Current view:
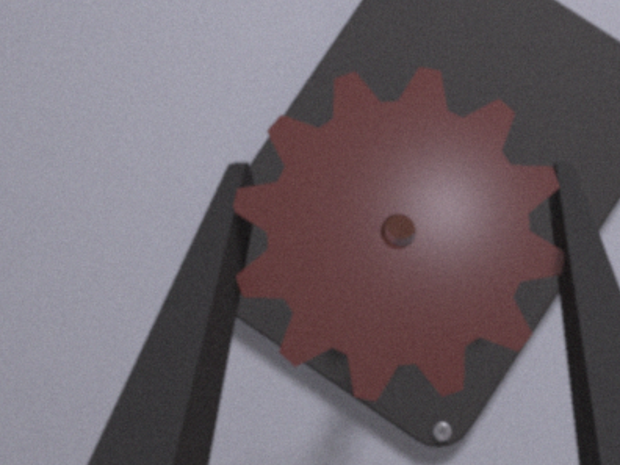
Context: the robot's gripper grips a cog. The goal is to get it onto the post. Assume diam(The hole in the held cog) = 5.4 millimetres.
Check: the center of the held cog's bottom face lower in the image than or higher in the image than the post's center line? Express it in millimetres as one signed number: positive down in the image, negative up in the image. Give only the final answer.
1.0

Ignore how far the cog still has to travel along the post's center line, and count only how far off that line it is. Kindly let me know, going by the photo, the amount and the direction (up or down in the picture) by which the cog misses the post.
Down, 1.0 mm
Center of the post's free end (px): (401, 223)
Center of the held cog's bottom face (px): (401, 229)
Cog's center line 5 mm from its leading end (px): (399, 230)
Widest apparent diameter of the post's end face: 31 px
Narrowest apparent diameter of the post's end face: 30 px
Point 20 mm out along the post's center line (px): (393, 226)
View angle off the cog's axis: 3.7°
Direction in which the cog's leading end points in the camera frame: [0.01, 0.07, 1.00]

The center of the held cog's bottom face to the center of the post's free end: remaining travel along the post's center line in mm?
Can't tell exactly when looking along the axis: about 0 to 10 mm. A look from the side would settle it.
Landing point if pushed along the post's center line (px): (402, 229)
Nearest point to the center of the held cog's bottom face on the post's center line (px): (401, 223)
